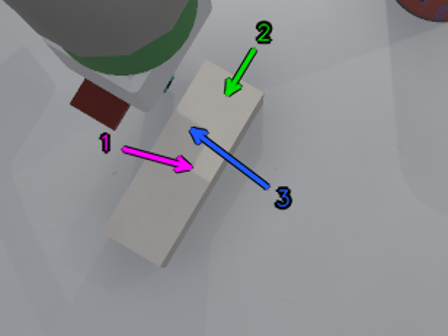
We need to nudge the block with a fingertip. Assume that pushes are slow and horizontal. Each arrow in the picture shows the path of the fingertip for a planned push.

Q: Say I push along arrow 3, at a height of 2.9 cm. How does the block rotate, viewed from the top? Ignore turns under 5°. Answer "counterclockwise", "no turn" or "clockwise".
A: counterclockwise

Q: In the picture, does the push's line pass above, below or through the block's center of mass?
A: Above it

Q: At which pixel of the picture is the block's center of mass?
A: [185, 165]

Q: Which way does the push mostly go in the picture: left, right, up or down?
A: left

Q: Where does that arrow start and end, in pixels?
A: From [266, 186] to [192, 130]
